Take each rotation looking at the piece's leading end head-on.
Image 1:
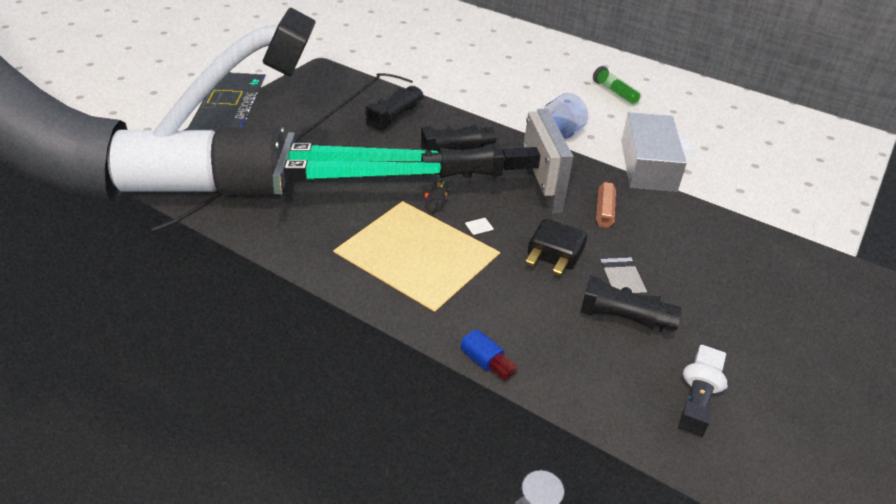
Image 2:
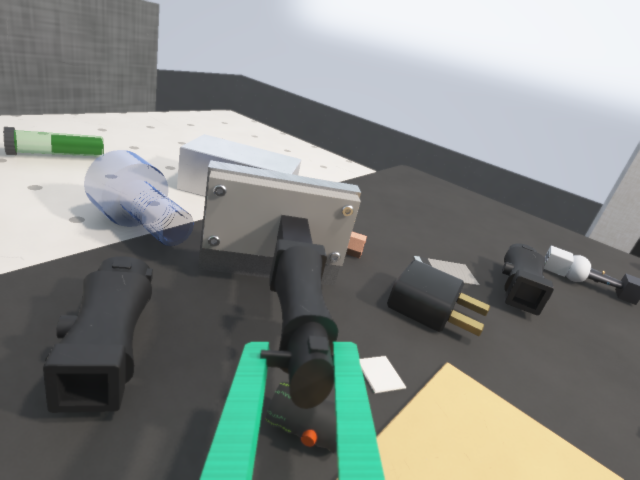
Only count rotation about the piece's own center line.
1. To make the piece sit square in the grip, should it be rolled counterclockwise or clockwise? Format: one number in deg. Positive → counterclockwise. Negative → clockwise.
-13
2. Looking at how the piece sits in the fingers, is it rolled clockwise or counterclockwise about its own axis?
counterclockwise
